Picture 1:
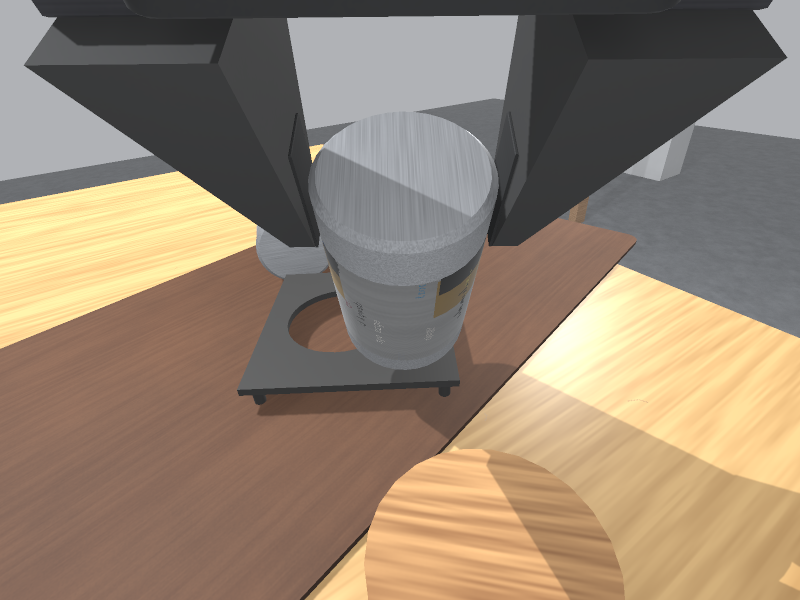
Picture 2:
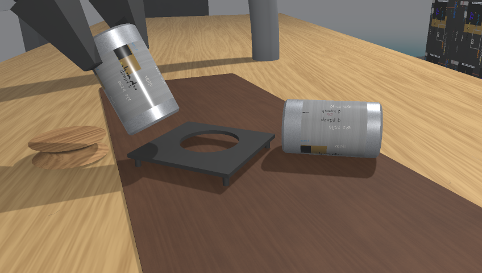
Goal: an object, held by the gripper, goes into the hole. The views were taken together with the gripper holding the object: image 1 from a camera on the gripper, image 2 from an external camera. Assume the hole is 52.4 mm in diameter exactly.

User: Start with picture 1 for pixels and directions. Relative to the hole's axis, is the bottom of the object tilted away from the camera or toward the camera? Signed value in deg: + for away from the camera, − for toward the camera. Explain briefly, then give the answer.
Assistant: If it were straight, the object would be seen about 55° from end-on
It's seen about 27° from end-on
Its top leans 55 - 27 = 28° toward the camera, so its bottom points away from the camera
So: 28

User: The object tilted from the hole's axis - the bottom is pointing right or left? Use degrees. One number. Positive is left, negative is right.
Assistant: -1

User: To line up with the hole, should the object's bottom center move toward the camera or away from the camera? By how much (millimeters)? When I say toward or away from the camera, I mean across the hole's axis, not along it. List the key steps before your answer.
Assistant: Picture 1: bottom at [403, 316], hole at [341, 318]
Picture 2: bottom at [155, 123], hole at [209, 140]
Let g be the gap along the axis, d the offset away from picture 1's camera, and s the offset to the right in picture 1
s ≈ 27.5 mm
In picture 1 it looks -3.0 mm out along the axis: 0.82 g + 0.56 d - 0.04 s = -3.0
In picture 2 it looks -43.5 mm across the axis (right is positive): 0.9 d - 0.43 s = -43.5
Solving: g = 21.7 mm, d = -35.2 mm
So: away, 35.2 mm

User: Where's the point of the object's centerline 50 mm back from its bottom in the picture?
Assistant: [403, 241]

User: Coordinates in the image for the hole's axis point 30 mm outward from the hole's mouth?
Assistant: [333, 264]

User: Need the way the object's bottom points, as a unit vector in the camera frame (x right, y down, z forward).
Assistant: [0.01, 0.48, 0.88]

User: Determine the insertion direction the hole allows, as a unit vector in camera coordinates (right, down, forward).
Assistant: [0.05, 0.84, 0.54]

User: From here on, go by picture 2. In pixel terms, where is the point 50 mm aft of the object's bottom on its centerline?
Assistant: [125, 68]

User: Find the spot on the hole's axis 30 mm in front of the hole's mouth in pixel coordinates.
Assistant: [207, 107]

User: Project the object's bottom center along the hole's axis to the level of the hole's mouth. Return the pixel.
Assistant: [157, 147]

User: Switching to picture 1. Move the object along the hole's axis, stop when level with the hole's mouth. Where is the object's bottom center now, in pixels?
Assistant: [405, 357]

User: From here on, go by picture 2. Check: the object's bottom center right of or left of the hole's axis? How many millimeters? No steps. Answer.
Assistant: left, 44.1 mm

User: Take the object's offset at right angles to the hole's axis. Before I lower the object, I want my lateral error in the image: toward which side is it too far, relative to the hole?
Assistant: The left.
